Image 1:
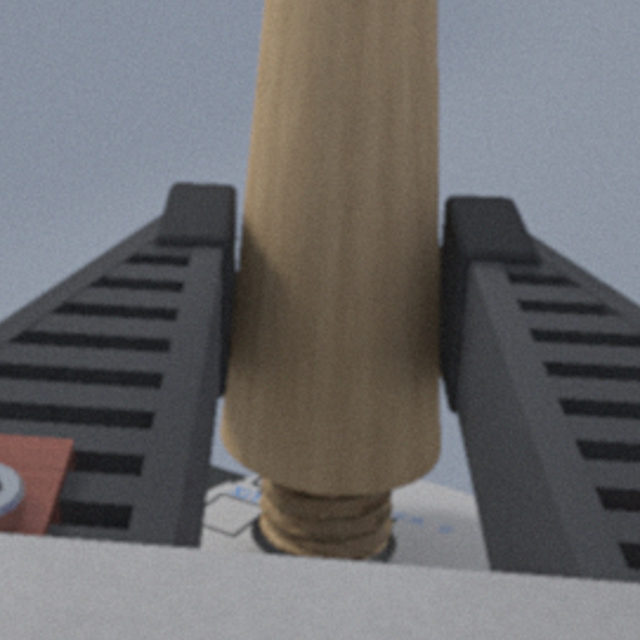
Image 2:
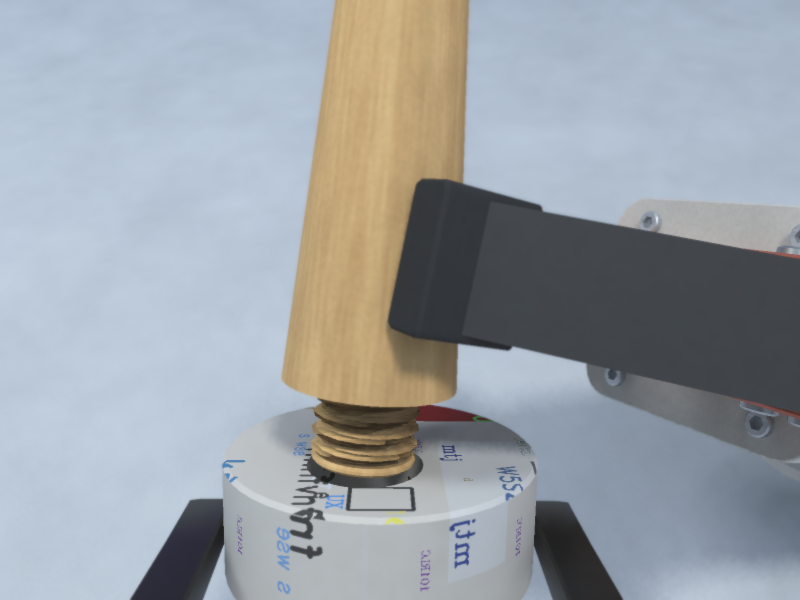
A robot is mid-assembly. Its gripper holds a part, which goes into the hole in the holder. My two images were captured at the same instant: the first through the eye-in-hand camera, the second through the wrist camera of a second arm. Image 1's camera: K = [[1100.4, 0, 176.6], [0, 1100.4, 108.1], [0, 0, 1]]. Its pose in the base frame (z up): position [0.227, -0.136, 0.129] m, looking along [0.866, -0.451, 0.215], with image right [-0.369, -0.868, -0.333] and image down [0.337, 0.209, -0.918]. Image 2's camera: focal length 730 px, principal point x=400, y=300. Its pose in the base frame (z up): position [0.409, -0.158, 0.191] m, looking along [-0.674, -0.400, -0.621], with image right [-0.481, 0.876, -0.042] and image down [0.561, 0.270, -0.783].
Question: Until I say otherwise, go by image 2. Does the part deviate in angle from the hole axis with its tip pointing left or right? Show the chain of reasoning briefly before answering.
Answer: Tip at x=362, y=459
50 mm back along its center line: x=392, y=117
If it were straight, that would be at x=365, y=114
The difference has a component of 27.1 px right
At about 7.21 px/mm, that's 27.1 / 7.21 = 3.8 mm
Its rear end leans asin(3.8 / 50) = 4° that way, so its tip points left
Answer: Left

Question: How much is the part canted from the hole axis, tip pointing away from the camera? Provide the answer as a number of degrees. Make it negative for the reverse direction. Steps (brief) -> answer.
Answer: Tip at x=362, y=459
50 mm back along its center line: x=392, y=117
If it were straight, that would be at x=365, y=114
The difference has a component of 0.9 px farther from the camera
At about 0.56 px/mm, that's 0.9 / 0.56 = 1.6 mm
Its rear end leans asin(1.6 / 50) = 2° that way, so its tip points closer to the camera
Answer: -2

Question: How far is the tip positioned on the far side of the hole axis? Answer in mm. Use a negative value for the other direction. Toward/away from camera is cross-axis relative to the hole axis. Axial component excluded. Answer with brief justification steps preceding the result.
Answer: Image 2: tip at x=362, y=459, hole at x=365, y=463
Image 1: tip at x=324, y=528, hole at x=323, y=535
Let g be the gap along the axis, d the offset away from image 2's camera, and s the offset to the right in image 2
s ≈ -0.4 mm
In image 2 it looks 0.6 mm out along the axis: 0.92 g + 0.38 d = 0.6
In image 1 it looks 0.1 mm across the axis (right is positive): 0.92 d - 0.39 s = 0.1
Solving: g = 0.7 mm, d = -0.1 mm
Answer: -0.1
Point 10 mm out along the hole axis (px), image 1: x=327, y=455
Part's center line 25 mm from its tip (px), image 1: x=334, y=332
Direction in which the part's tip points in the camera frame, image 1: [-0.02, 0.98, 0.19]
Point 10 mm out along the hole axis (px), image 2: x=365, y=399
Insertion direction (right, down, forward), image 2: [-0.02, 0.99, 0.17]
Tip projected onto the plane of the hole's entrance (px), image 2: x=362, y=463
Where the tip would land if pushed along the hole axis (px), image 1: x=324, y=533
